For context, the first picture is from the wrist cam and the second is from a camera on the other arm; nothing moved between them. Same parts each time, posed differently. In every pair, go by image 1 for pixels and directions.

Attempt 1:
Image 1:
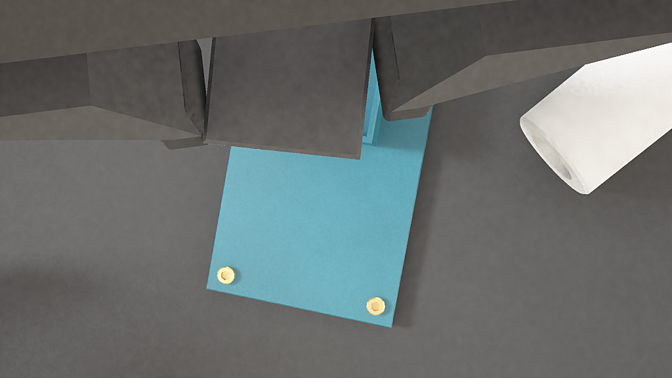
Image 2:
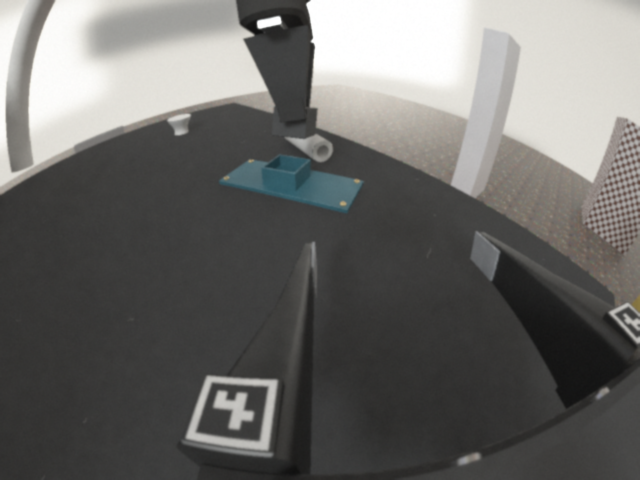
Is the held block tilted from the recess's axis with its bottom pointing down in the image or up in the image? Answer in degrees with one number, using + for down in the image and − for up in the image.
-2

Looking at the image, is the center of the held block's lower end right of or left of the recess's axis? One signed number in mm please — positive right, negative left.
-2

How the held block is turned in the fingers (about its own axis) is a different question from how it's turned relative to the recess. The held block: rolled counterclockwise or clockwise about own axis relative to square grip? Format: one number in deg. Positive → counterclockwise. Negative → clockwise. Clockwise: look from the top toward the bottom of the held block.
-14

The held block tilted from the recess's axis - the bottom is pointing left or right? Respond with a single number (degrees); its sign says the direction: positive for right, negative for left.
-10

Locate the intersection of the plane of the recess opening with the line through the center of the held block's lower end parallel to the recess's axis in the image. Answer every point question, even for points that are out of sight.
[312, 100]

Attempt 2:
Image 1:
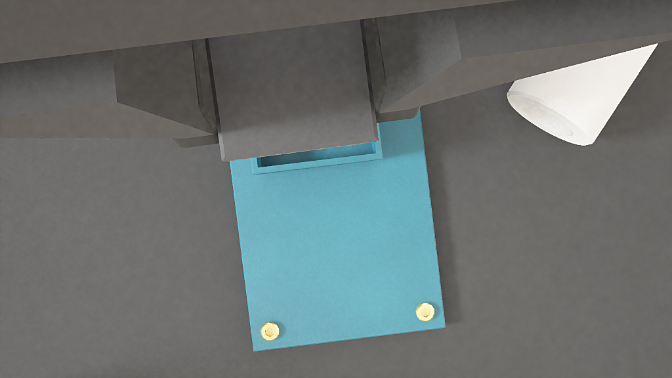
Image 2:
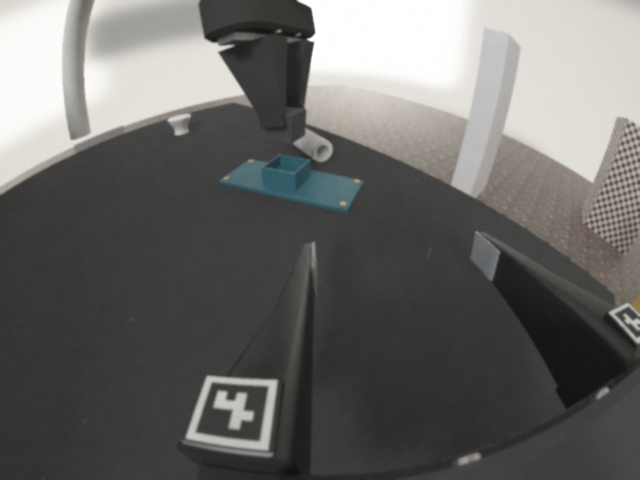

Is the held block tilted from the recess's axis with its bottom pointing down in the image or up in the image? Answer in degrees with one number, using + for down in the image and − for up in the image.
-2

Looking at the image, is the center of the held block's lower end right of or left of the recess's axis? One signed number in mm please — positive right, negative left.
-3

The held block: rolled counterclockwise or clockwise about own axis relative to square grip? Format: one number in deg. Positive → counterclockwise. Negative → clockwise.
0

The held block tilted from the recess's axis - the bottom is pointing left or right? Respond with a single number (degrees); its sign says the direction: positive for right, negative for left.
-2

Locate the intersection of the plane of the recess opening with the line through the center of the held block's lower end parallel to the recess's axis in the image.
[297, 99]

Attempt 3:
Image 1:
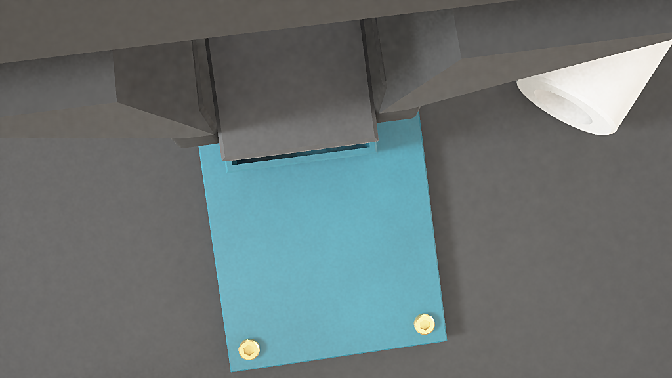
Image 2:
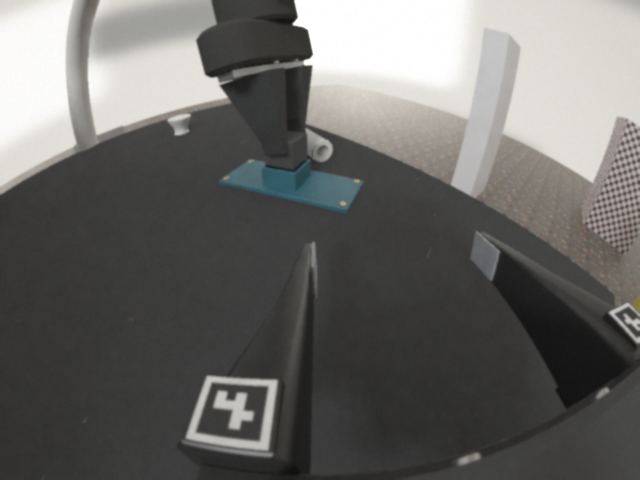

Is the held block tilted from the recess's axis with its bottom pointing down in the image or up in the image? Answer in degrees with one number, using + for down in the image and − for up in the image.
0

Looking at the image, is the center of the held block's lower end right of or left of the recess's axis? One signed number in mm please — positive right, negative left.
0

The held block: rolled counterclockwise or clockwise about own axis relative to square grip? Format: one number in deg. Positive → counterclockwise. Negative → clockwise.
0

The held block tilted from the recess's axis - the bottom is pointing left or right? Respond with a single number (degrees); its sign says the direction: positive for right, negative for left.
0

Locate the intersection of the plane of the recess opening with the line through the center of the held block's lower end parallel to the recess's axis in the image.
[292, 86]

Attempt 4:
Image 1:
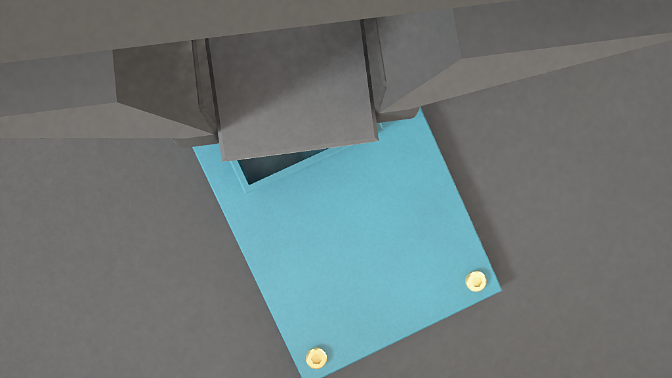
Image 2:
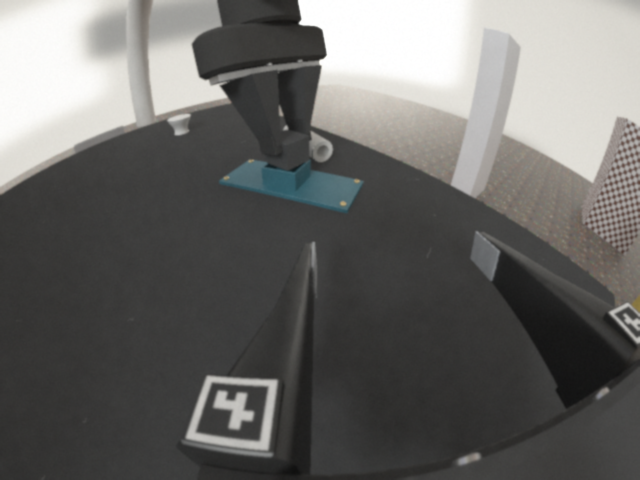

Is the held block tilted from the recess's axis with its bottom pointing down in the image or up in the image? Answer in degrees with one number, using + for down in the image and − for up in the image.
-1

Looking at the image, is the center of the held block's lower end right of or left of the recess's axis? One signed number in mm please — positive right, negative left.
2

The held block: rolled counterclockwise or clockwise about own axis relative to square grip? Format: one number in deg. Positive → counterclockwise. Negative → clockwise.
0

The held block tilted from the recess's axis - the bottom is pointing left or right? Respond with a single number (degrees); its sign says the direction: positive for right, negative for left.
2

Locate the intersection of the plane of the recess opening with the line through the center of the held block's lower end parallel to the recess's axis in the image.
[292, 86]

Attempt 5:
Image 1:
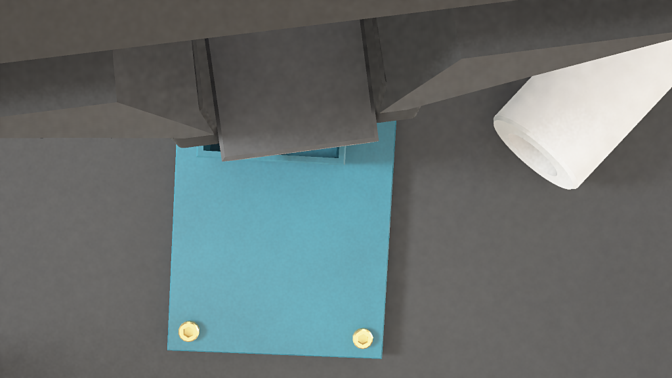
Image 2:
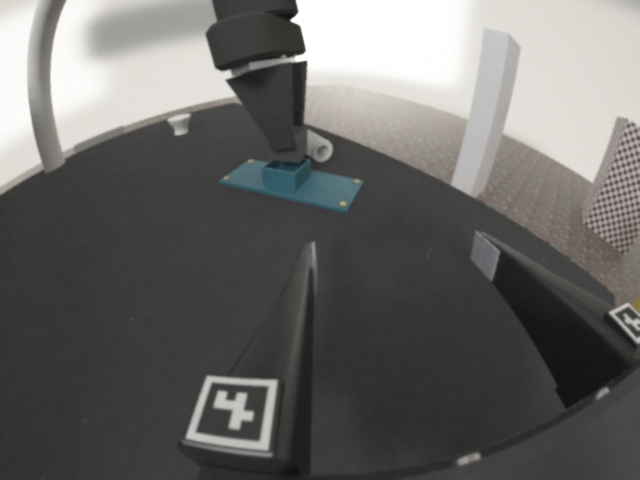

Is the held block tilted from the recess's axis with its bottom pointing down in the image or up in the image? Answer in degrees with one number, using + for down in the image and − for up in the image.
0

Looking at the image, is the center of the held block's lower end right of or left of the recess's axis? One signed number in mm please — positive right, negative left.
4

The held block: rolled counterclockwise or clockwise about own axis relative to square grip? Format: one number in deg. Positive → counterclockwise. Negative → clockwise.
0

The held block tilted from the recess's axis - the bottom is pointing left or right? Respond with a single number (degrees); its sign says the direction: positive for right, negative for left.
0

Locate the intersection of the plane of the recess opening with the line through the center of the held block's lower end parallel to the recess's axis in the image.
[292, 88]
